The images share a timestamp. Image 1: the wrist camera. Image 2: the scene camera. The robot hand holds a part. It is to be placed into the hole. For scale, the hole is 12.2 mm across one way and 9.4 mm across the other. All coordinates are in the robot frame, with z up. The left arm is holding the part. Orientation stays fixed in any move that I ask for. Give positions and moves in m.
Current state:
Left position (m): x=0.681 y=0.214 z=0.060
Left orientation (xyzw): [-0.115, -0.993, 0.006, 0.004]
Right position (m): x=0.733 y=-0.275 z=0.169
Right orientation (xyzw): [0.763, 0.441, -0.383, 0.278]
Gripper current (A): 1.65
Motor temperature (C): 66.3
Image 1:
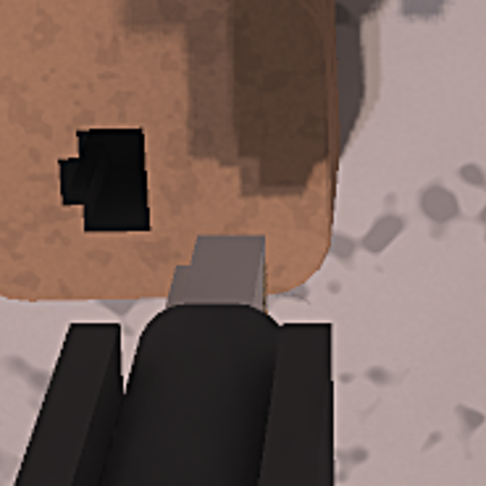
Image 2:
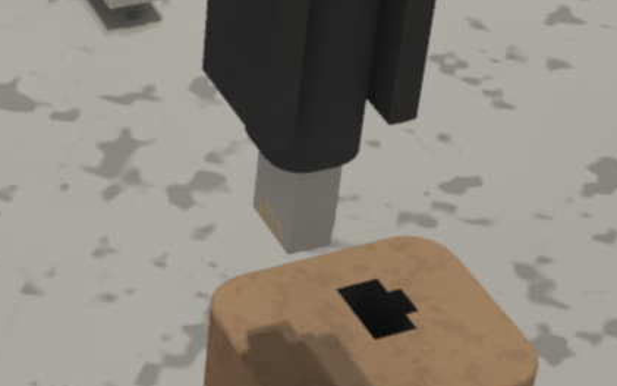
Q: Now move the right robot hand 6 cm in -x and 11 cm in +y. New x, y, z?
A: x=0.673 y=-0.165 z=0.169

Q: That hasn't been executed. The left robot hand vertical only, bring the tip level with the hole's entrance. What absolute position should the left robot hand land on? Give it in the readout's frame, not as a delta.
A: x=0.681 y=0.214 z=0.043

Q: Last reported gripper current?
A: 1.65 A
